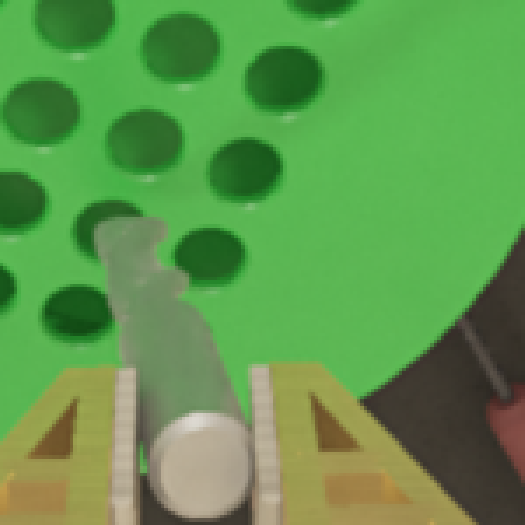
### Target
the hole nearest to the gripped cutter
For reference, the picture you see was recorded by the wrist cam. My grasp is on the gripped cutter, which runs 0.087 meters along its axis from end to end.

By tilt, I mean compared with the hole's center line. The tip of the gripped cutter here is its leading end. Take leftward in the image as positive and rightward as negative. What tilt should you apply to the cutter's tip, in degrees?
-3°
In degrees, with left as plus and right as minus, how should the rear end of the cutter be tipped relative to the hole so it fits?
+3°
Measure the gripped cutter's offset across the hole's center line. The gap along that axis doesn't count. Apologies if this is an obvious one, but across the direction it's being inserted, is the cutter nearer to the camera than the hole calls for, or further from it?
nearer
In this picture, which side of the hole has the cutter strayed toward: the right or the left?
It has strayed toward the right.
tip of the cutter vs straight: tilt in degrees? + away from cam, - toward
+16°
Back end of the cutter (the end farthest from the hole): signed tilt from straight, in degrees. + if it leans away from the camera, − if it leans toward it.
-16°
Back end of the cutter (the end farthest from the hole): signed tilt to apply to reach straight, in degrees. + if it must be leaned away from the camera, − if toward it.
16°
